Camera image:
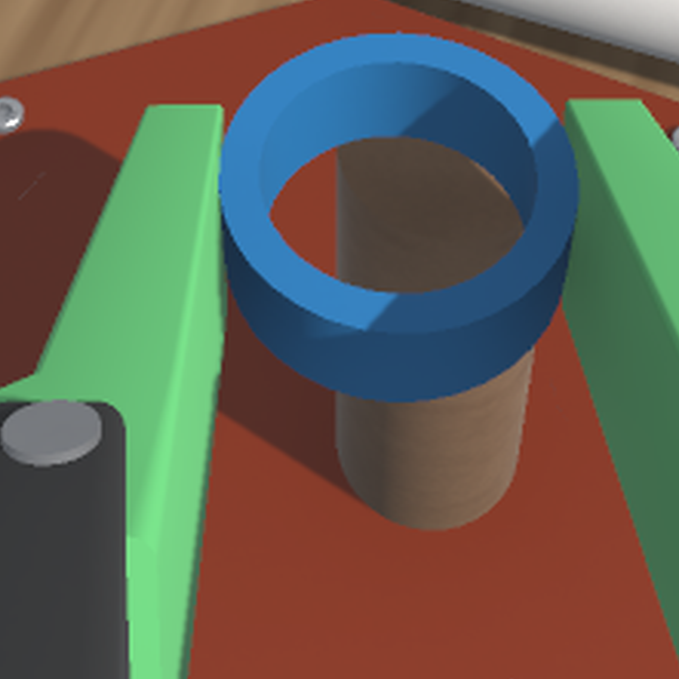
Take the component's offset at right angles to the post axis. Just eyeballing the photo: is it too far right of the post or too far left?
It's too far left.
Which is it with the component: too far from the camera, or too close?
Too close to the camera, 15 mm.
